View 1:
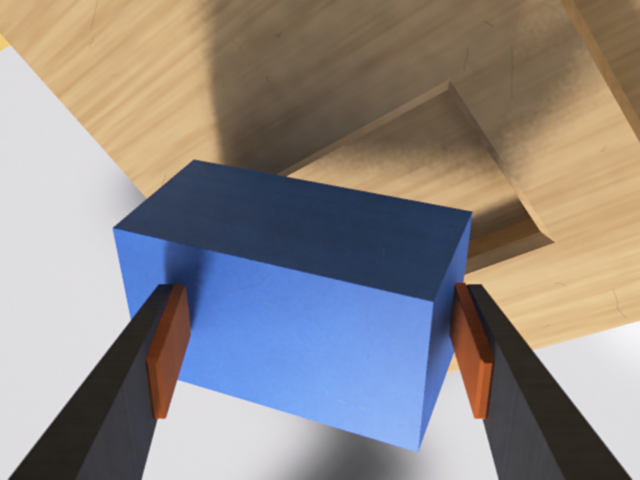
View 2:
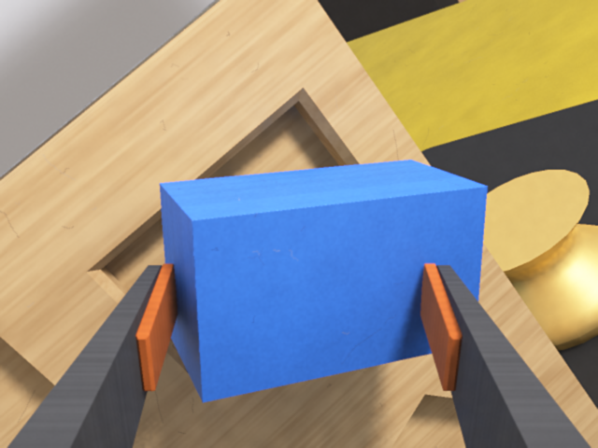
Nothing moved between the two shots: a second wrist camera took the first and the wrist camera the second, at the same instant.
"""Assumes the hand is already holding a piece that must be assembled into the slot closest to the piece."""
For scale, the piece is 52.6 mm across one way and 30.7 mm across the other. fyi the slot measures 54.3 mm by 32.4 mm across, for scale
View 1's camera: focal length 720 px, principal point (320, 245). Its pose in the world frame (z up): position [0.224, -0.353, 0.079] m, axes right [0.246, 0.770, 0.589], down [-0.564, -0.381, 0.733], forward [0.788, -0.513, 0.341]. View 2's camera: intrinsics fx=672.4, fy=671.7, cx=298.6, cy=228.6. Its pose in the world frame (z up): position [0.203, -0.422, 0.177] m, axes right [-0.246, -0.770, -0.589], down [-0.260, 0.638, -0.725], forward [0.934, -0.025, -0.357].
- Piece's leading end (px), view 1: (324, 255)
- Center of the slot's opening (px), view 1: (372, 224)
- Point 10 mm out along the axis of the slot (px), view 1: (358, 254)
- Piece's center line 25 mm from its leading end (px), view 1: (267, 337)
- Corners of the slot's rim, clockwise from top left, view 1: (226, 212), (445, 94), (539, 238), (317, 319)
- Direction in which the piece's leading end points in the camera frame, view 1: [0.37, -0.52, 0.77]
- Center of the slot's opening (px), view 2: (251, 241)
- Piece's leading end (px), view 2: (294, 244)
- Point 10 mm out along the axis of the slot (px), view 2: (263, 252)
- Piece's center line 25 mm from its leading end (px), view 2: (348, 288)
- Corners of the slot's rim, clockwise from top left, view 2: (100, 272), (301, 100), (385, 213), (203, 376)
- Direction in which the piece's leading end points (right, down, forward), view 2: [-0.37, -0.27, 0.89]
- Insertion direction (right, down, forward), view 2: [-0.31, -0.21, 0.93]
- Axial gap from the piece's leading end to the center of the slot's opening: 10.6 mm
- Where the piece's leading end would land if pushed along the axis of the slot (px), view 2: (280, 233)
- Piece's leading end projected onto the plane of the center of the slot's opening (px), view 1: (340, 223)
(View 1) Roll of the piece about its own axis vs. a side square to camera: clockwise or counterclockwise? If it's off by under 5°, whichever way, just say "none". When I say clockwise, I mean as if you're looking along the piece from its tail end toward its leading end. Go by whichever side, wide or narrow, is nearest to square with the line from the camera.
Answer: Counterclockwise
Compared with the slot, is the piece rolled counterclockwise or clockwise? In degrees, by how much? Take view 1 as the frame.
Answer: Clockwise, 36°
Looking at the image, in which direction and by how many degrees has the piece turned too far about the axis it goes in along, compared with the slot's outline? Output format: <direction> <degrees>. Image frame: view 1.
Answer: clockwise 36
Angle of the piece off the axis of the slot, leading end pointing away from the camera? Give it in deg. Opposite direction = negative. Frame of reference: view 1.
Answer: 3
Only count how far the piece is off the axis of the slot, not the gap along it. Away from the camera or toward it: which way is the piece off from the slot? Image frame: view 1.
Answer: away
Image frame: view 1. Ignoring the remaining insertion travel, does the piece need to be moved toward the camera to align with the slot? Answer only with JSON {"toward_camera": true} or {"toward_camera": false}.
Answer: {"toward_camera": true}
